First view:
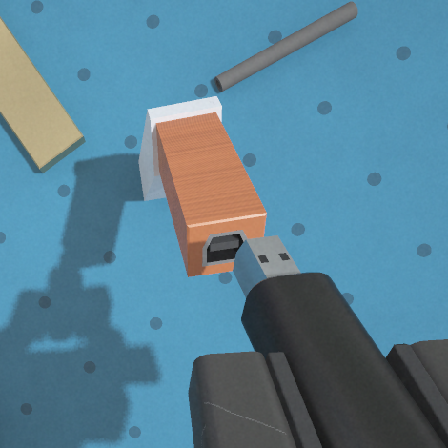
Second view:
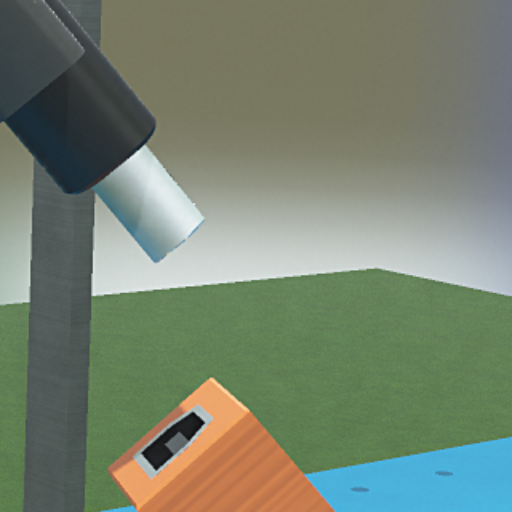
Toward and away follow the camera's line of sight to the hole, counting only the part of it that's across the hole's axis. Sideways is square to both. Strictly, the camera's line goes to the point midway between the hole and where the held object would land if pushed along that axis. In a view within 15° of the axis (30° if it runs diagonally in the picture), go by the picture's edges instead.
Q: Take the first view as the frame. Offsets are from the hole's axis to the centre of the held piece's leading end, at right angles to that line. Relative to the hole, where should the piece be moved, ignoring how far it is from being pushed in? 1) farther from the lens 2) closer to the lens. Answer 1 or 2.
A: 1
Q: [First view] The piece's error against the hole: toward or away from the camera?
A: Toward
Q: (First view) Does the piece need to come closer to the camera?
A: No.
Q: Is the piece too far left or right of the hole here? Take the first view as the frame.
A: right
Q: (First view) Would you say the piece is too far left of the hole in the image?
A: No
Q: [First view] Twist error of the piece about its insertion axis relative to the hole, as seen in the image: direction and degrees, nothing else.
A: clockwise 6°
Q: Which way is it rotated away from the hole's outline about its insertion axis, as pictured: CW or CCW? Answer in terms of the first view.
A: CW
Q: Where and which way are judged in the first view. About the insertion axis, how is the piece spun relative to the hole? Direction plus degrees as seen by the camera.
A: CW 6°
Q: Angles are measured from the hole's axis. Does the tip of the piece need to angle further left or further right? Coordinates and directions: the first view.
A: Further right
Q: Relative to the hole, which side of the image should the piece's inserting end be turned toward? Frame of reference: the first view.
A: Right
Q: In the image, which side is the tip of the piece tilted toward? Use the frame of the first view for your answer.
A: Left
